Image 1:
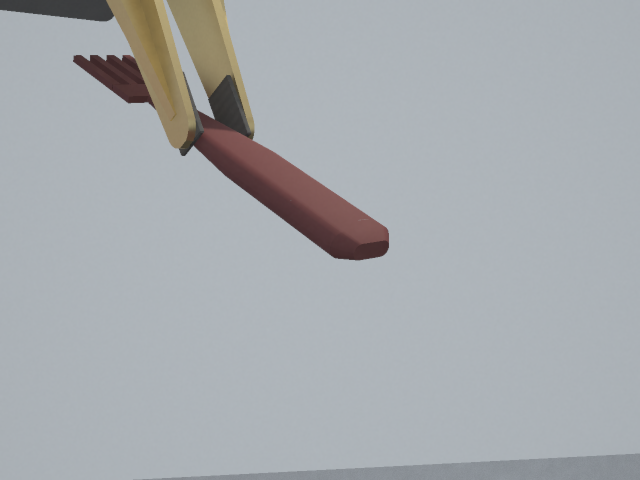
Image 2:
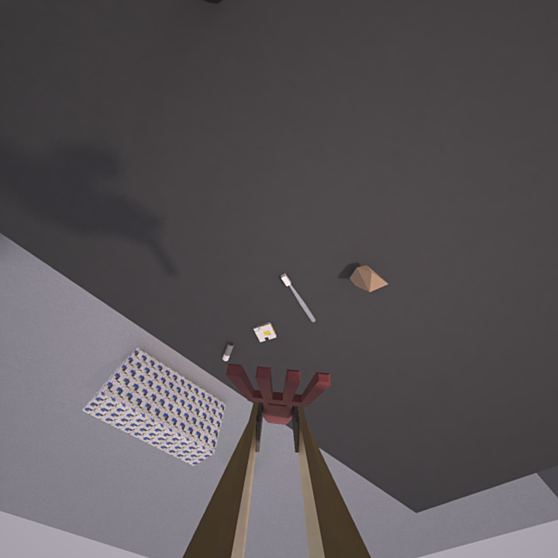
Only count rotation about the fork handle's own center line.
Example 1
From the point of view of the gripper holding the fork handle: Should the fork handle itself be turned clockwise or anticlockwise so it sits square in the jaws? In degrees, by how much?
anticlockwise, 5°

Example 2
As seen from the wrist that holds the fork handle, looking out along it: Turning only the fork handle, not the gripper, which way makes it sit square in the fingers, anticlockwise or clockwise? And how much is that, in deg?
anticlockwise, 5°

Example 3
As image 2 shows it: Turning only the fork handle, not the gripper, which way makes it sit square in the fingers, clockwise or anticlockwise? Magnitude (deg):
anticlockwise, 5°

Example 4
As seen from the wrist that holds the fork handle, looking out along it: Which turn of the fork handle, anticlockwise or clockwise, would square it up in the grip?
anticlockwise

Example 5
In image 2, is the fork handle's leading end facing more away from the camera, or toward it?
away
